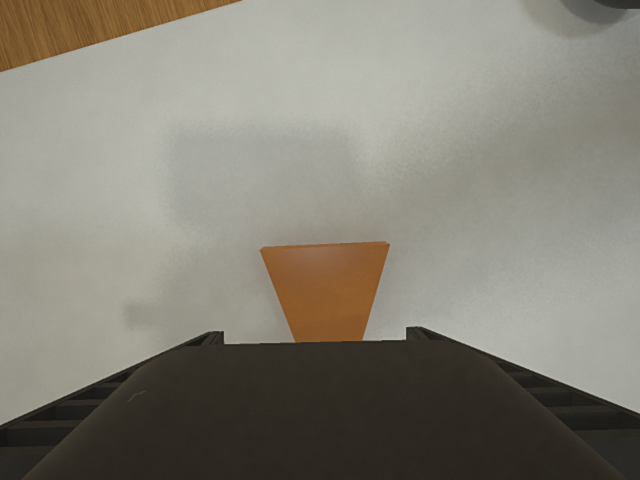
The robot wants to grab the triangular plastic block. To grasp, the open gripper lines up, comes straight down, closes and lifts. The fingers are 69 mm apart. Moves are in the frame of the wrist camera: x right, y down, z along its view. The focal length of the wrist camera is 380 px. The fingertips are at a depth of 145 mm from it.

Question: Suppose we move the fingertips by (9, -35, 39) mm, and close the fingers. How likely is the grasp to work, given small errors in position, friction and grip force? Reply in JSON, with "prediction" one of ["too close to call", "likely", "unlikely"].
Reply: {"prediction": "too close to call"}

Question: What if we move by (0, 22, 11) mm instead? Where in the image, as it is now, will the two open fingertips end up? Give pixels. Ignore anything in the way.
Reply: (231, 386) and (399, 381)

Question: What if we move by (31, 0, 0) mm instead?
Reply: (305, 338) and (485, 334)

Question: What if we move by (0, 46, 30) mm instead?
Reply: (240, 422) and (391, 418)

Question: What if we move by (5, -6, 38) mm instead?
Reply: (253, 306) and (397, 303)

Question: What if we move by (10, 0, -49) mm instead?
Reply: (215, 389) and (489, 382)

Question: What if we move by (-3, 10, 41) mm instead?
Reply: (239, 336) and (380, 332)
